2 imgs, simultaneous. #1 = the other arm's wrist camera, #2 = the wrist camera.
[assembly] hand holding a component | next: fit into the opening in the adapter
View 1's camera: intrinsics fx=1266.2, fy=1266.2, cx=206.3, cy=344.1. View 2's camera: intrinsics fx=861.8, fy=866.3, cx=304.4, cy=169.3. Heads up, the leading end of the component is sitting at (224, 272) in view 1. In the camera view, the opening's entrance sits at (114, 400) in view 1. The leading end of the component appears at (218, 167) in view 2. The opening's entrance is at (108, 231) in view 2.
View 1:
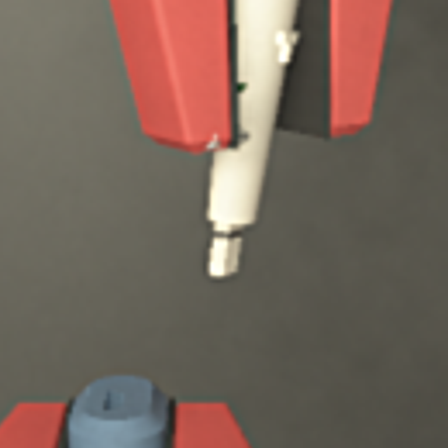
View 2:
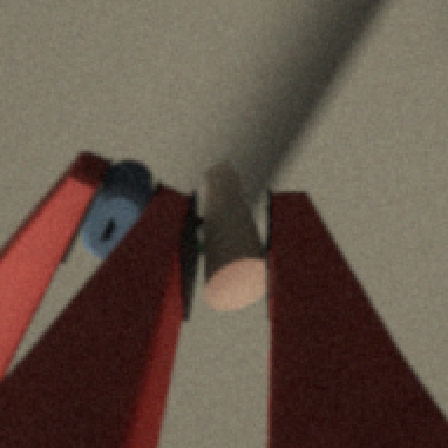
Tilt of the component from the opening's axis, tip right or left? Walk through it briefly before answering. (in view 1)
Tip at (224, 272)
30 mm back along its center line: (256, 43)
If it were straight, that would be at (225, 40)
The difference has a component of 31.0 px right
At about 7.95 px/mm, that's 31.0 / 7.95 = 3.9 mm
Its back end leans asin(3.9 / 30) = 7° that way, so its tip points left
Answer: left
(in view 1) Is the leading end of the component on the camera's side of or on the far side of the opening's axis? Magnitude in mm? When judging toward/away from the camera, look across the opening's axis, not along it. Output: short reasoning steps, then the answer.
View 1: tip at (224, 272), opening at (114, 400)
View 2: tip at (218, 167), opening at (108, 231)
Let g be the gap along the axis, d the offset away from view 1's camera, and s the offset to the right in view 1
s ≈ 13.7 mm
In view 1 it looks 16.6 mm out along the axis: 0.94 g + 0.35 d - 0.02 s = 16.6
In view 2 it looks -18.0 mm out along the axis: 0.5 g - 0.86 d + 0.09 s = -18.0
Solving: g = 7.9 mm, d = 27.0 mm
Answer: 27.0 mm to the far side
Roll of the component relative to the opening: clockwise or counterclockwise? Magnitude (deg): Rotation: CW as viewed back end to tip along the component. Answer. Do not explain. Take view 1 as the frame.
31° clockwise
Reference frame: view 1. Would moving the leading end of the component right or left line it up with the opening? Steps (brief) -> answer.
Tip at (224, 272), opening at (114, 400)
Gap along the axis ≈ 8.0 mm
Pushed straight in, it lands at (224, 330)
Its miss has a component of 109.9 px right
Scale that way ≈ 8.03 px/mm
Offset = 109.9 / 8.03 = 13.7 mm
Answer: left
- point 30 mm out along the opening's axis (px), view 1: (108, 137)
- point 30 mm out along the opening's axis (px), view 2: (83, 310)
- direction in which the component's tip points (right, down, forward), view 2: [-0.17, -0.47, 0.87]
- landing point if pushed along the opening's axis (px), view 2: (220, 150)
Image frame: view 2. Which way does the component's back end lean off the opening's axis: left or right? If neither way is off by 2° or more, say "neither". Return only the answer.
right
